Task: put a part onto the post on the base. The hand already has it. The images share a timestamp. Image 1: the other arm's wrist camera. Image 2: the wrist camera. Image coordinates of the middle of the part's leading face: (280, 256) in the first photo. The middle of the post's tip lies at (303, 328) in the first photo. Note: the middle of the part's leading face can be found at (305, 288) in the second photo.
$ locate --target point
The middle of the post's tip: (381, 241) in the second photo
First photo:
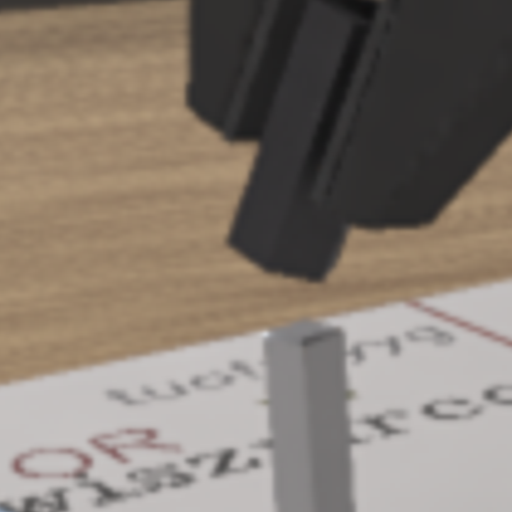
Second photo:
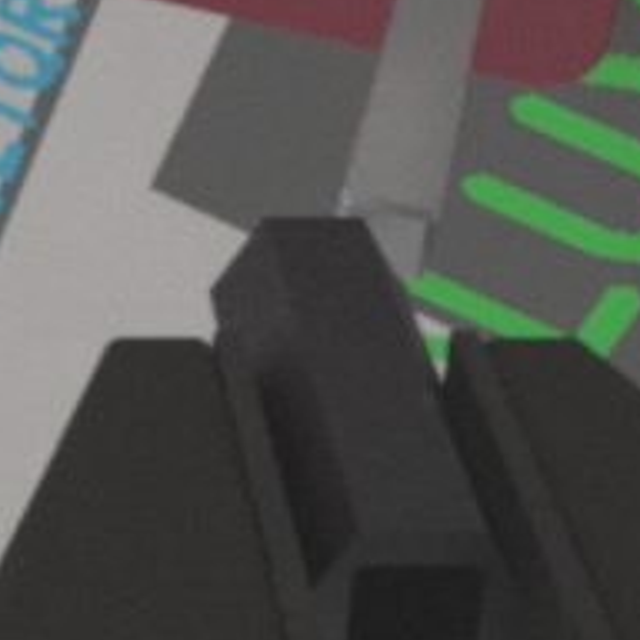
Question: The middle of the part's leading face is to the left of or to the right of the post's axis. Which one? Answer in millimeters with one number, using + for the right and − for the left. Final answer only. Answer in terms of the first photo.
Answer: -1.9

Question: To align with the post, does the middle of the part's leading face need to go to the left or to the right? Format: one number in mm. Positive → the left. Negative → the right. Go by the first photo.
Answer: -1.9

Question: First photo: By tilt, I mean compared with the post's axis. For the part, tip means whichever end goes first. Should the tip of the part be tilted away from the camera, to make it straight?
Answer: No

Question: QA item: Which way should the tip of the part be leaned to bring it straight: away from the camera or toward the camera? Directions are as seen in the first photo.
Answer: The tip should be leaned 9° toward the camera.

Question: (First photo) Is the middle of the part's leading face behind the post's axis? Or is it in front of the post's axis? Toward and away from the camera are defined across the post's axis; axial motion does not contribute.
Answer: behind

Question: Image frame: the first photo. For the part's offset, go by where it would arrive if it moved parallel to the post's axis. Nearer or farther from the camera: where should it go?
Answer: nearer

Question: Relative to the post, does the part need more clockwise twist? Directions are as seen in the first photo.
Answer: Yes.

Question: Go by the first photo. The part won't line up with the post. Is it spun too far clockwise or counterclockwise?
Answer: It's spun 3° too far counterclockwise.
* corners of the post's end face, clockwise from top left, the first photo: (267, 330), (305, 318), (339, 326), (302, 338)
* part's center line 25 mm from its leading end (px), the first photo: (357, 41)
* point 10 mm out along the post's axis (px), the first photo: (297, 236)
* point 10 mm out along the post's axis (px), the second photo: (356, 346)
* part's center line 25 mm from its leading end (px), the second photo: (397, 568)
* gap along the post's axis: 7.0 mm
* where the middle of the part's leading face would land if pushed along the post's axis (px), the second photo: (325, 216)
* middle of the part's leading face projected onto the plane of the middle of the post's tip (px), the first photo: (284, 320)

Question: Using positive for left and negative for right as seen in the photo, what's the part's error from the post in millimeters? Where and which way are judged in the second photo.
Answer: +3.9 mm
